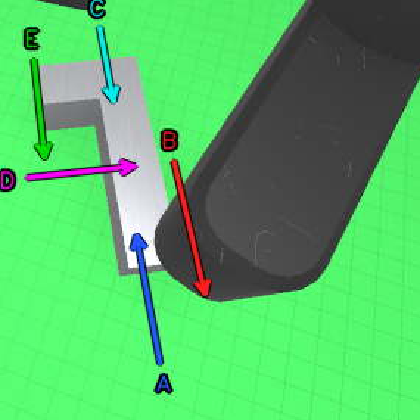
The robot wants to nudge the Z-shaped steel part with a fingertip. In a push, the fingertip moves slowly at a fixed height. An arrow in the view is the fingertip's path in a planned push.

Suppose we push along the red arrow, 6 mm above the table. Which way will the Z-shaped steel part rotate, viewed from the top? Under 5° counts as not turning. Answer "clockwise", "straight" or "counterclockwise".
clockwise
